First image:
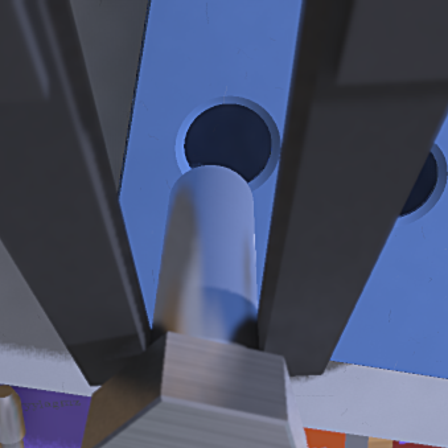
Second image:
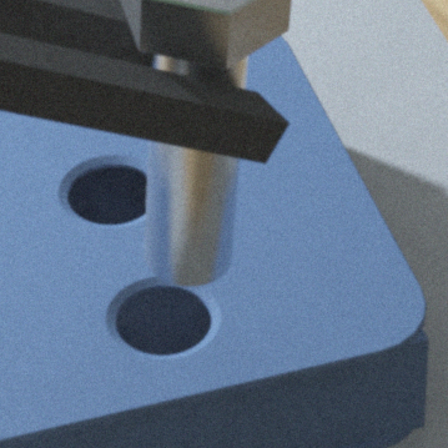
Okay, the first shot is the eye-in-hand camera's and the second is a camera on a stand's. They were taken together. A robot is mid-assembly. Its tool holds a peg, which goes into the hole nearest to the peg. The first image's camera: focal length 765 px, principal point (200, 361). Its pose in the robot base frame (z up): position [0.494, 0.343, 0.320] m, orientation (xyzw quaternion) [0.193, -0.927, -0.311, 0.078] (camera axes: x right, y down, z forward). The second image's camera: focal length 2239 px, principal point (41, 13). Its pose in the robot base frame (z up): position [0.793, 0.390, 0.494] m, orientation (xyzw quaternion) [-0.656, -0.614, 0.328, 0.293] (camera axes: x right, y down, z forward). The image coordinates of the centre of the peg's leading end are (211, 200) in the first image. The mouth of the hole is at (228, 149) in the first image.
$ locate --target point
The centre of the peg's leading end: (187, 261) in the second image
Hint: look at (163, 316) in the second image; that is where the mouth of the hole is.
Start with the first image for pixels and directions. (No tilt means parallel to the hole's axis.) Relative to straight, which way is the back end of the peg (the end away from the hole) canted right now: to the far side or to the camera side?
Far side
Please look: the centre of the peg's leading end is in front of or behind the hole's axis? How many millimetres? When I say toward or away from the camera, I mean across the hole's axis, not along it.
behind, 3 mm
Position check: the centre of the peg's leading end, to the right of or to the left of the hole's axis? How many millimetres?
left, 5 mm
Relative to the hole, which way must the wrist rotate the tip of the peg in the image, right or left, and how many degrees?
Left, 4 degrees
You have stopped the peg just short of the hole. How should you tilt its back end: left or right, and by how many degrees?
Right, 4°
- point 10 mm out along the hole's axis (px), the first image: (230, 166)
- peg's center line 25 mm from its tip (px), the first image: (208, 263)
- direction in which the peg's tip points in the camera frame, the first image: [0.03, -0.65, 0.76]
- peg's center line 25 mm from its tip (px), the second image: (192, 173)
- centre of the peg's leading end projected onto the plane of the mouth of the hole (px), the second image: (190, 323)
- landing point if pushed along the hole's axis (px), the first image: (208, 165)
